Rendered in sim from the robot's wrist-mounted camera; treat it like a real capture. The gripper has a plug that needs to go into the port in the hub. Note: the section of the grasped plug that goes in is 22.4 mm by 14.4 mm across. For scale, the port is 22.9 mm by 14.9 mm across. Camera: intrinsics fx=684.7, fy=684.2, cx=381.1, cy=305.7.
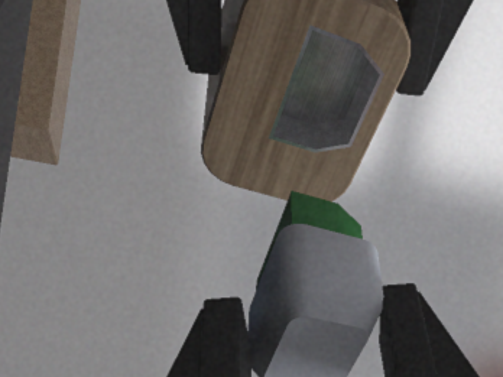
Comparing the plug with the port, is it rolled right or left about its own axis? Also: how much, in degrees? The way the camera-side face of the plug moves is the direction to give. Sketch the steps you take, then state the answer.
Across its leading end, its midline runs from (272, 237) to (346, 255)
Matched to the port, that would run from (273, 236) to (345, 256)
So it's rolled about 1° left
=> 1° left

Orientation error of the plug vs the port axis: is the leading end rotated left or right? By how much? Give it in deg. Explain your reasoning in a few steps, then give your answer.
Leading end at (310, 246)
20 mm back along its center line: (313, 323)
If it were straight, that would be at (316, 323)
The difference has a component of 3.4 px left
At about 6.0 px/mm, that's 3.4 / 6.0 = 0.6 mm
Its back end leans asin(0.6 / 20) = 2° that way, so its leading end points right
=> 2° right

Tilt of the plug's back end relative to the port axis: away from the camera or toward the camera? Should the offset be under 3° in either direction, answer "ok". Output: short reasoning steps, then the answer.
If it were straight, the plug would be seen about 40° from end-on
It's seen about 40° from end-on
Its back end leans 40 - 40 = 0°
=> ok

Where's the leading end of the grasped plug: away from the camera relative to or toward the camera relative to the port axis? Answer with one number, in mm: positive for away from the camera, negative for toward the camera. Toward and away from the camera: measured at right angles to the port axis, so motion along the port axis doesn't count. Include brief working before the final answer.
Leading end at (310, 246), port at (328, 98)
Gap along the axis ≈ 22.7 mm
Pushed straight in, it lands at (304, 177)
Its miss has a component of 75.8 px away from the camera
Scale that way ≈ 4.34 px/mm
Offset = 75.8 / 4.34 = 17.5 mm
=> 17.5
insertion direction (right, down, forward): [-0.13, -0.71, 0.70]
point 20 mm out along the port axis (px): (336, 155)
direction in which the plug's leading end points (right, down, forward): [-0.10, -0.71, 0.70]
